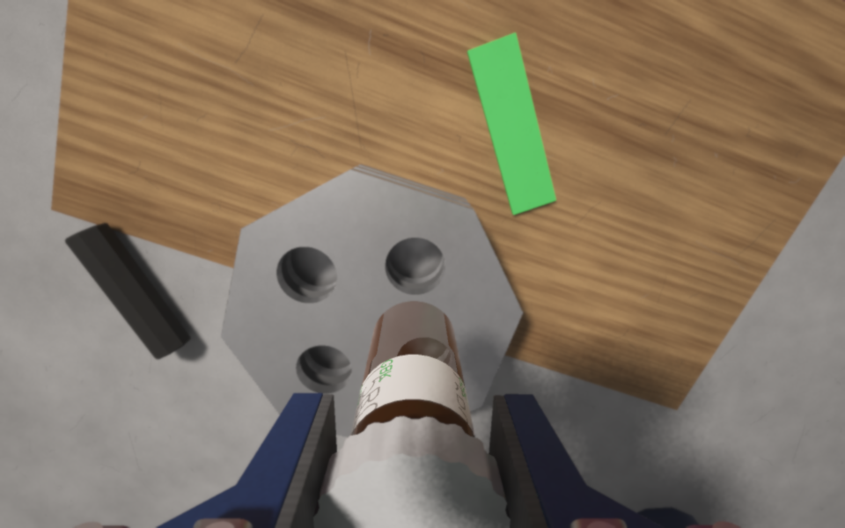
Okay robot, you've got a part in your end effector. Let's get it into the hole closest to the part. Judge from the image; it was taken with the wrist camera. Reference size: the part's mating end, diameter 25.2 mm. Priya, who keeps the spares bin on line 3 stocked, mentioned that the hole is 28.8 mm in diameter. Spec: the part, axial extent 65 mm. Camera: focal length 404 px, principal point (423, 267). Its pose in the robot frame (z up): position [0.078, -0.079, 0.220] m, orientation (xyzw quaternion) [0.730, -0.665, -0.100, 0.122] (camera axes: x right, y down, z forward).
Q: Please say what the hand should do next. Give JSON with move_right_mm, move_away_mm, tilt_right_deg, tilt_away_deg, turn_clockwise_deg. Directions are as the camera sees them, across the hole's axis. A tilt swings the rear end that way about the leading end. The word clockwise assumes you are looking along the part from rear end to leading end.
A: {"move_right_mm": 0.1, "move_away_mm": 0.1, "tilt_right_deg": 0, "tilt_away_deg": 0, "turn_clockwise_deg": 0}
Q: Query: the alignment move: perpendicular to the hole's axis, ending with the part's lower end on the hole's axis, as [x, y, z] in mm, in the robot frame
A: [-0.1, -0.1, 0.0]
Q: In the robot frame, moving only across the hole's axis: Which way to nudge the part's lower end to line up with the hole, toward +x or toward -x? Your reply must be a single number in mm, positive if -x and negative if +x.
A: 0.1
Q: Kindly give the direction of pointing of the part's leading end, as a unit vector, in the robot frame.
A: [0.00, 0.00, -1.00]
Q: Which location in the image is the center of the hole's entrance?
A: (415, 266)
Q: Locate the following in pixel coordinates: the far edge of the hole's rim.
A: (414, 294)
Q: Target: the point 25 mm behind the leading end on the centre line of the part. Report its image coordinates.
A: (413, 384)
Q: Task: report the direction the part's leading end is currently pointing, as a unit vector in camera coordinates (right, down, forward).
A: [-0.02, -0.31, 0.95]
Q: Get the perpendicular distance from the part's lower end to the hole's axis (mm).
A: 0.1
